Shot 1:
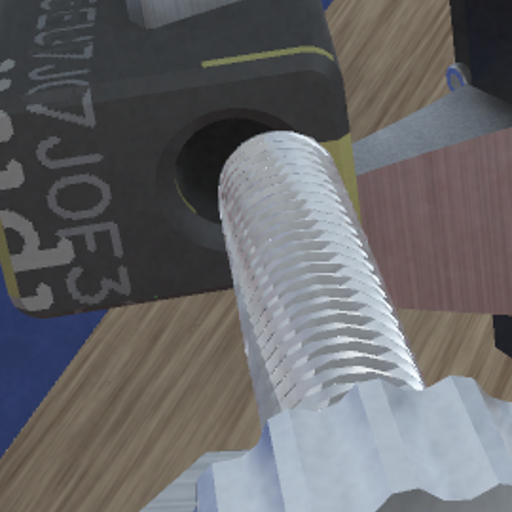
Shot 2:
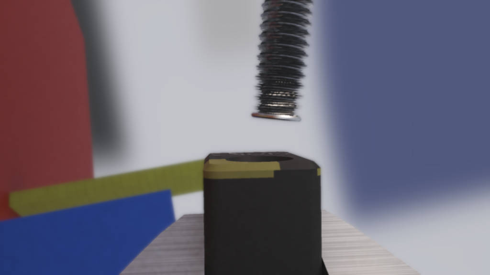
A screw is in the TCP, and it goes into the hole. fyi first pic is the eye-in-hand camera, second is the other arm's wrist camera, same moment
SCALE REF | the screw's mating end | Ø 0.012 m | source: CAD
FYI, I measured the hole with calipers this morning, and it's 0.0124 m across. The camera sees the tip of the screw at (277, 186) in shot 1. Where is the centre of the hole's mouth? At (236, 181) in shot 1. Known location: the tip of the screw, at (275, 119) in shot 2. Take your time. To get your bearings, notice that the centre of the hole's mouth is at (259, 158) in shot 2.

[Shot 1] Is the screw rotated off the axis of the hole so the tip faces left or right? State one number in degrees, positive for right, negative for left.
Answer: -2.5

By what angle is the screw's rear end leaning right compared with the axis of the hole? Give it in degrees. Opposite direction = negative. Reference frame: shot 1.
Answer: +2.5

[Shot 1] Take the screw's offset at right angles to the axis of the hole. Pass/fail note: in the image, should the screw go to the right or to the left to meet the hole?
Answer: To the left

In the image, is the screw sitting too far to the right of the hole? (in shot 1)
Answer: Yes

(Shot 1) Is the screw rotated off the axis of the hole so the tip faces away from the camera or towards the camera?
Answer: Away

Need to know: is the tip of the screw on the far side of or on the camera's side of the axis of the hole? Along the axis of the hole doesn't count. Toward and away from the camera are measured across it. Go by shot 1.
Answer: Camera's side

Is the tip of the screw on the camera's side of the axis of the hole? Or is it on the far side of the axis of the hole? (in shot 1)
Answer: Camera's side
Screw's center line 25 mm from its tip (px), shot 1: (309, 292)
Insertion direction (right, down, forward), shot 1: [-0.12, -0.44, 0.89]
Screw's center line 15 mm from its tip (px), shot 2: (282, 53)
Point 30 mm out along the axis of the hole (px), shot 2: (257, 31)
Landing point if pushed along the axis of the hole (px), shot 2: (276, 159)
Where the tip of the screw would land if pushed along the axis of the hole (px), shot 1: (271, 145)
